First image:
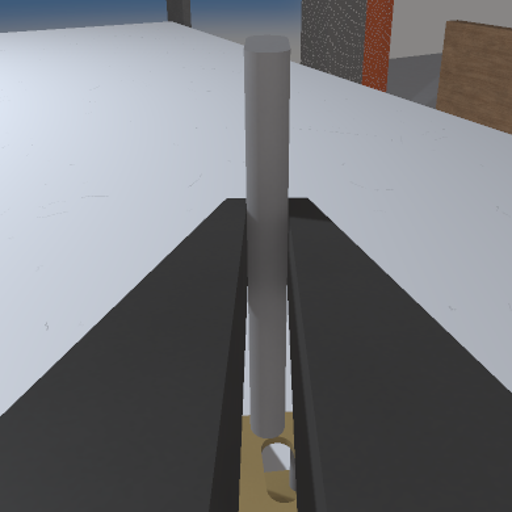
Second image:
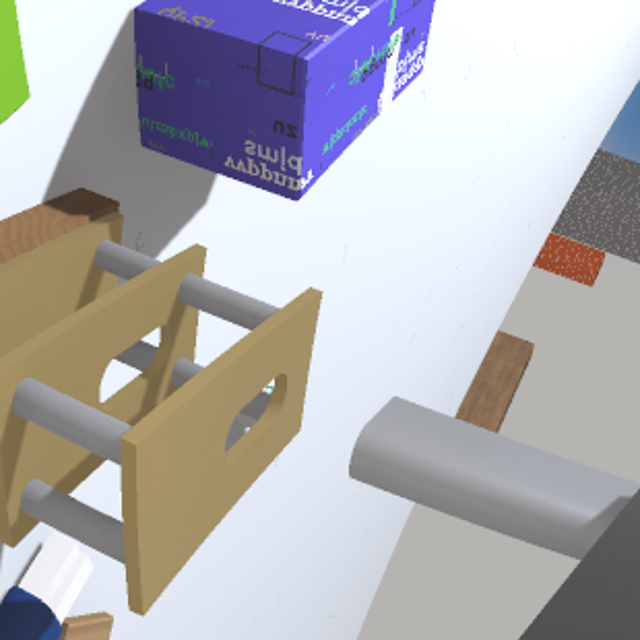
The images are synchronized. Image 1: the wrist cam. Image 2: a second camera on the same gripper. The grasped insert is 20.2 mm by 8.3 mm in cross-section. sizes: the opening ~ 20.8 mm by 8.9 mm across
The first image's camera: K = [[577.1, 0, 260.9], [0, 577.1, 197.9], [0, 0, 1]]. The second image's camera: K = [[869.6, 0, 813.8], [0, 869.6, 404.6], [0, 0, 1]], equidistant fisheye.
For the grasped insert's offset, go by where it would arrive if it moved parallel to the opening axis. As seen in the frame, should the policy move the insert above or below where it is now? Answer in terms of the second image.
Below
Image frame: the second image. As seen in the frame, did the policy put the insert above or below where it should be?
Above
